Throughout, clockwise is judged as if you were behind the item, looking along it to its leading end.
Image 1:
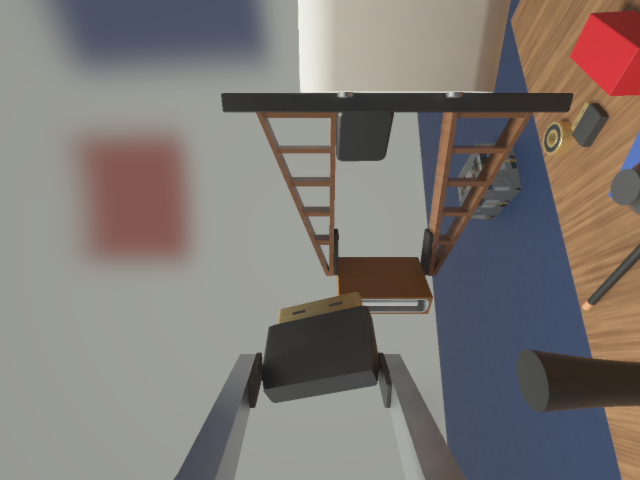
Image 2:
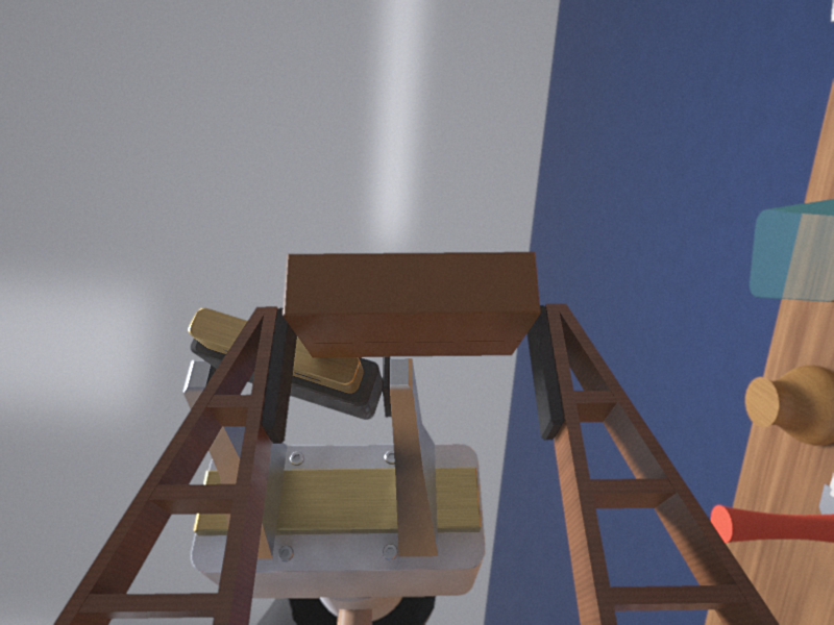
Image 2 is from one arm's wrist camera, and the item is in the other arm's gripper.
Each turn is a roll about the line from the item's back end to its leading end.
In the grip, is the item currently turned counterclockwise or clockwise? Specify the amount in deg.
counterclockwise, 18°
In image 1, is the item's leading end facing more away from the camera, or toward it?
away
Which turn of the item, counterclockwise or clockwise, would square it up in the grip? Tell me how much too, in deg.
clockwise, 18°
